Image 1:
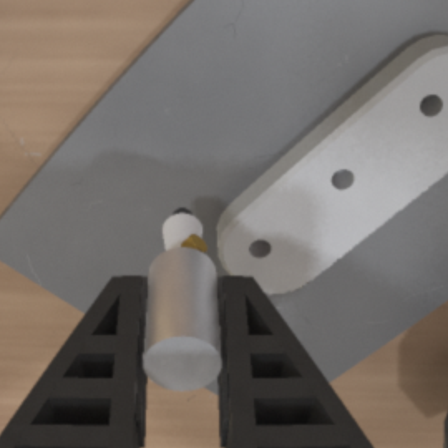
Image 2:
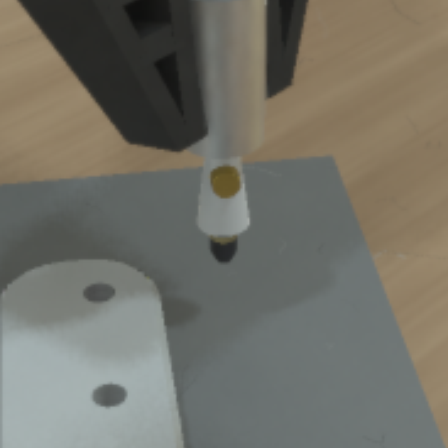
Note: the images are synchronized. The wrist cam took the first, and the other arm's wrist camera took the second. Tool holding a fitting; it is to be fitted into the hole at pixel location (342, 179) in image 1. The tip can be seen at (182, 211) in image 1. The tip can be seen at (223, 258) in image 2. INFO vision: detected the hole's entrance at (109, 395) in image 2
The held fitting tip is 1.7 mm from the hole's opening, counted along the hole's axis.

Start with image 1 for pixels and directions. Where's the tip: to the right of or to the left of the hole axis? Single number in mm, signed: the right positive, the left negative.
-32.7
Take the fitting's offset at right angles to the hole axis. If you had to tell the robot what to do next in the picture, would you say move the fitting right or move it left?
I'd say move it right.
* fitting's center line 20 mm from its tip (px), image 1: (182, 273)
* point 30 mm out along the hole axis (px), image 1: (377, 271)
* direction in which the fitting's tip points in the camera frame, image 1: [0.00, -0.68, 0.73]
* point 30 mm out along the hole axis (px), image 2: (90, 203)
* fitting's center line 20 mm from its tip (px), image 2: (222, 140)
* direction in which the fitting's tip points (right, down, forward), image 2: [0.03, 0.74, 0.68]
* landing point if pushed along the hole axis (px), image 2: (224, 268)
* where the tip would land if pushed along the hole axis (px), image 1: (182, 207)
